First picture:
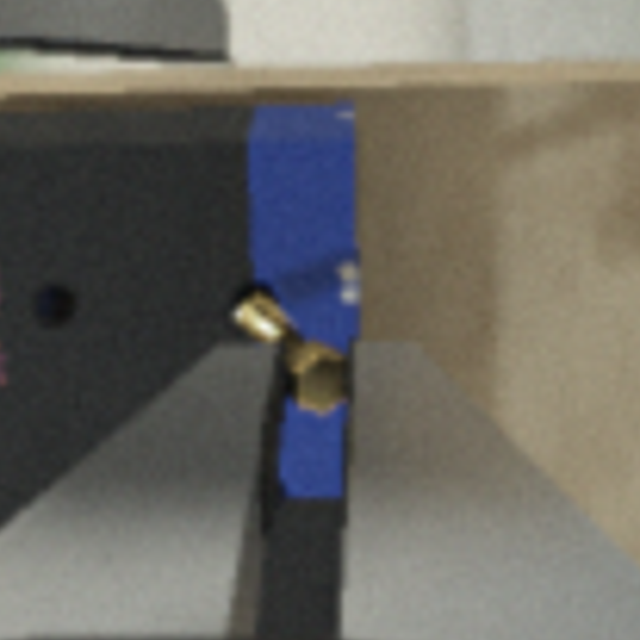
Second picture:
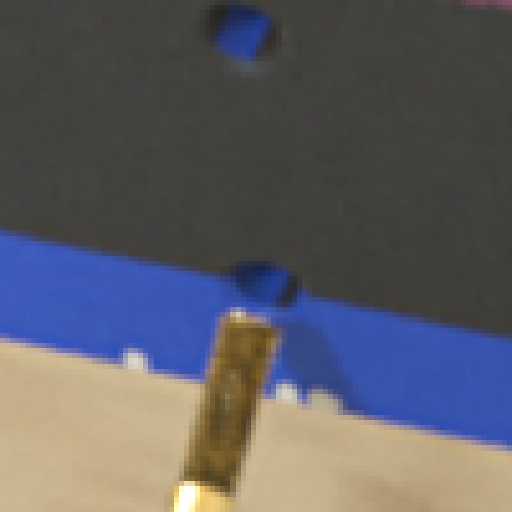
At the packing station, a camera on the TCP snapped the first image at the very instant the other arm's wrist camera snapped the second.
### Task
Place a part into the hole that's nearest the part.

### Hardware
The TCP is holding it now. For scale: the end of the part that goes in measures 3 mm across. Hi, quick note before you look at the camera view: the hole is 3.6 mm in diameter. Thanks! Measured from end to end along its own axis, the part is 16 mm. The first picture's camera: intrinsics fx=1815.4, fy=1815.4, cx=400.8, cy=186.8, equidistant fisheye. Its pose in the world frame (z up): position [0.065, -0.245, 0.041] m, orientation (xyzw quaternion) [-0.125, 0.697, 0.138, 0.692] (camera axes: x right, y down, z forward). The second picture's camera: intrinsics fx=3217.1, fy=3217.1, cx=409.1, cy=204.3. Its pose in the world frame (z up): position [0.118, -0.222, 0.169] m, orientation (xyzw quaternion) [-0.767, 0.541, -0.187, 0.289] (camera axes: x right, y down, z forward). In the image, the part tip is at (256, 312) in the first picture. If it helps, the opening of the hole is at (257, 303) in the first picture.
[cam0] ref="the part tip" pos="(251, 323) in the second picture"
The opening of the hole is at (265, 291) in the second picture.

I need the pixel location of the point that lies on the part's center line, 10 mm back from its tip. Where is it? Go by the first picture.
(295, 353)
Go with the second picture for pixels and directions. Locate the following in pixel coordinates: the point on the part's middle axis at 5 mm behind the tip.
(223, 426)
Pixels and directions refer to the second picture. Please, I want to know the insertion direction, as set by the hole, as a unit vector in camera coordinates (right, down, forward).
[0.28, -0.74, 0.62]
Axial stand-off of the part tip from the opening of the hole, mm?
2 mm
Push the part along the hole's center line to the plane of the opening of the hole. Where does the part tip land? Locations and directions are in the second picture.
(264, 291)
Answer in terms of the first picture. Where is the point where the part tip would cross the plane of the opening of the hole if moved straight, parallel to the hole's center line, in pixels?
(257, 303)
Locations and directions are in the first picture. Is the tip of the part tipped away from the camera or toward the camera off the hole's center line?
away
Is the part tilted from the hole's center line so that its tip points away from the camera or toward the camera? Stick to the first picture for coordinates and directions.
away
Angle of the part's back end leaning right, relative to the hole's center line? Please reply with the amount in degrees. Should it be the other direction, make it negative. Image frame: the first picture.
+21
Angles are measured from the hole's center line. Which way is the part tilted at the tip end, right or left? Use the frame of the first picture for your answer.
Left
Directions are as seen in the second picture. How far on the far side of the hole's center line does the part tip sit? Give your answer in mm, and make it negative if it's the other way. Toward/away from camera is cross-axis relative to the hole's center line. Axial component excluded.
0
